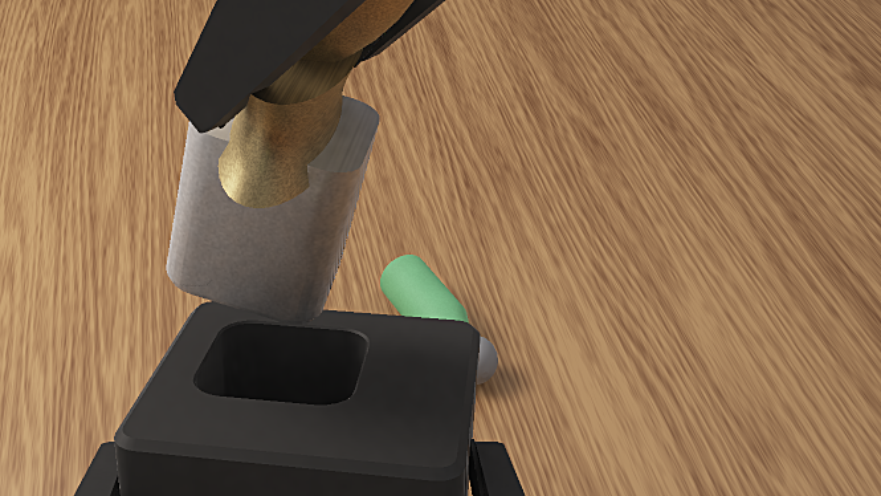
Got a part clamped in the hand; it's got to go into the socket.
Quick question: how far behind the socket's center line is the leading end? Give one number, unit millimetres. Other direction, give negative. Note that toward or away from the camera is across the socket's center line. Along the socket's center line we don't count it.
2.1
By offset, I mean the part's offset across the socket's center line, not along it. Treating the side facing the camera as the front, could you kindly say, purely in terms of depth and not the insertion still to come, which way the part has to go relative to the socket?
Toward the front
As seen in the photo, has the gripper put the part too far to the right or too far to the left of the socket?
It has put it too far to the left.
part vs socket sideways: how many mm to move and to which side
4.2 mm, right
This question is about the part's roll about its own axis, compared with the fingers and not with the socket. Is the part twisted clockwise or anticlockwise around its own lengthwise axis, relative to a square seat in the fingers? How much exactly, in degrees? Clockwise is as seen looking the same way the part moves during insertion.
Anticlockwise, 21 deg
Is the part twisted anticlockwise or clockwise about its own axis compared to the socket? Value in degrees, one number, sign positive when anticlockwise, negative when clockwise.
-1
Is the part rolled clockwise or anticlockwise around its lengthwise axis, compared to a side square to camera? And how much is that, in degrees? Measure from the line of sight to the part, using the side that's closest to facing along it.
Clockwise, 8 deg
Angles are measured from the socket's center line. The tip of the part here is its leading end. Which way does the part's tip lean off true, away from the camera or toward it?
Away
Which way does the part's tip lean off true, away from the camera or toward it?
Away
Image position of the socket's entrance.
(284, 359)
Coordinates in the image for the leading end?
(255, 268)
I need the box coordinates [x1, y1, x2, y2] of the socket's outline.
[187, 319, 371, 406]
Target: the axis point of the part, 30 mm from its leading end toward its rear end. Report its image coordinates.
(293, 95)
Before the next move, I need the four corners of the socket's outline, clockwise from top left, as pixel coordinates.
(227, 319), (371, 330), (348, 406), (187, 392)
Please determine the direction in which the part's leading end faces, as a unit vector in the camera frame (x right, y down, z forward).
[-0.22, 0.76, 0.61]
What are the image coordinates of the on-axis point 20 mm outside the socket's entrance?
(281, 246)
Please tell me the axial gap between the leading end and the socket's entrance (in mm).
15.5 mm
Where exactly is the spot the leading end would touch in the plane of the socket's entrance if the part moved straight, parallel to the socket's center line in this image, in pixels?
(258, 354)
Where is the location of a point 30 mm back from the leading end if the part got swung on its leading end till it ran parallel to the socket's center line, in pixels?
(249, 79)
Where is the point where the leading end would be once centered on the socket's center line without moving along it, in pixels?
(282, 273)
